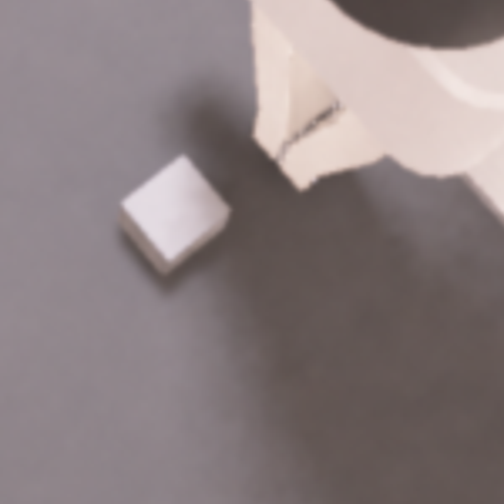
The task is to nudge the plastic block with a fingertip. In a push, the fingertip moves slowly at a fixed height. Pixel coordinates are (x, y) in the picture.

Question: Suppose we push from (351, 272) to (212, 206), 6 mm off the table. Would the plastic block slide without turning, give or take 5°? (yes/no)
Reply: no

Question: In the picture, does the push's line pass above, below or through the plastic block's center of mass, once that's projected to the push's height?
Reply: Above it

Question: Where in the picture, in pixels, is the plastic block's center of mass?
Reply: (173, 215)

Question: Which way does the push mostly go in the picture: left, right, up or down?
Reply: left
